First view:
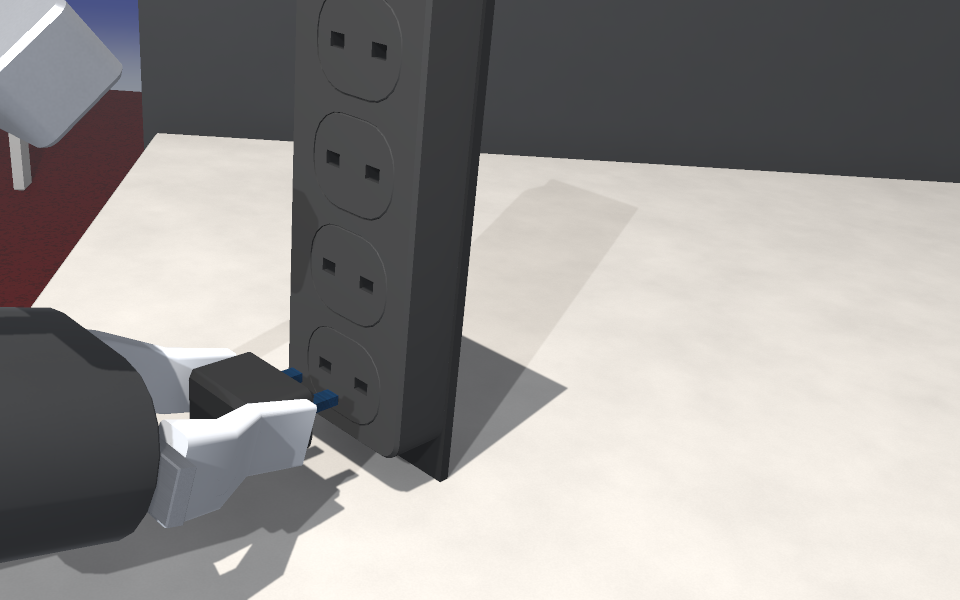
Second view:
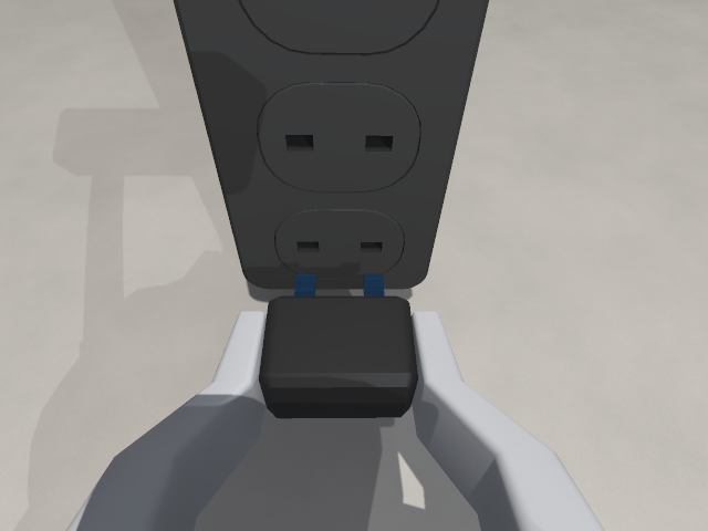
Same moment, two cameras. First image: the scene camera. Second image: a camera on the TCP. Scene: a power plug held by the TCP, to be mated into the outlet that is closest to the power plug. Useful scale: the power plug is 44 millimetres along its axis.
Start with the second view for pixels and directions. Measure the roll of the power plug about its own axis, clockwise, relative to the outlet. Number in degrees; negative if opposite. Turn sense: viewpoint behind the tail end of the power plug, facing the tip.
0

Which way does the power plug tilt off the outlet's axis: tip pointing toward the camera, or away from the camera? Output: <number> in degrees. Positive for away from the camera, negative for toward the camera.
0

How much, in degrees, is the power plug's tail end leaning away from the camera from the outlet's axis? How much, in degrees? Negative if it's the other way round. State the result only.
0
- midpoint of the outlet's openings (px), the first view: (342, 375)
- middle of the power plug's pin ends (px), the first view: (315, 385)
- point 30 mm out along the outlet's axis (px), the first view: (279, 398)
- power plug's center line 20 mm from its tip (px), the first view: (272, 400)
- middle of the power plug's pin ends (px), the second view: (339, 276)
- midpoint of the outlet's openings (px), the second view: (339, 247)
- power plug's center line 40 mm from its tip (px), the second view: (338, 390)
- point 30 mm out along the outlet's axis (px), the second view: (339, 319)
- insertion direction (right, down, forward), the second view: [-0.02, -0.76, 0.65]
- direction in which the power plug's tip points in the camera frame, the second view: [-0.02, -0.76, 0.65]
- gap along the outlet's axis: 13.2 mm
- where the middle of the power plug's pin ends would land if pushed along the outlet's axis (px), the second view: (339, 247)
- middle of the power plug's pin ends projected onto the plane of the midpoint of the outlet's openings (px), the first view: (342, 375)
